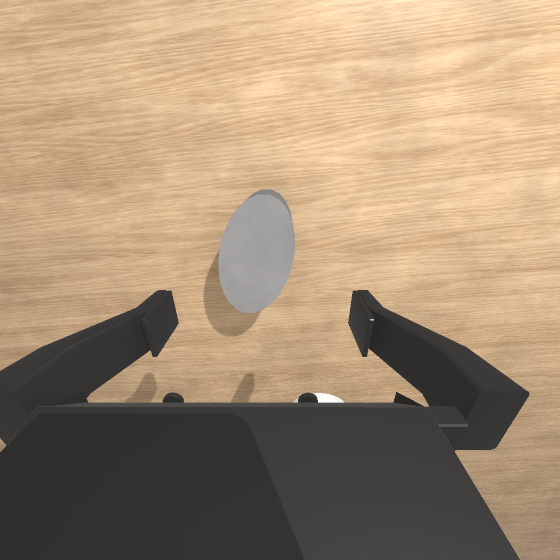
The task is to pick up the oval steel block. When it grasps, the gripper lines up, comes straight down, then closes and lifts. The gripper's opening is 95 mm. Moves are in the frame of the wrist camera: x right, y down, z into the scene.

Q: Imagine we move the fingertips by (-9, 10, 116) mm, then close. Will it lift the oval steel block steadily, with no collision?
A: No
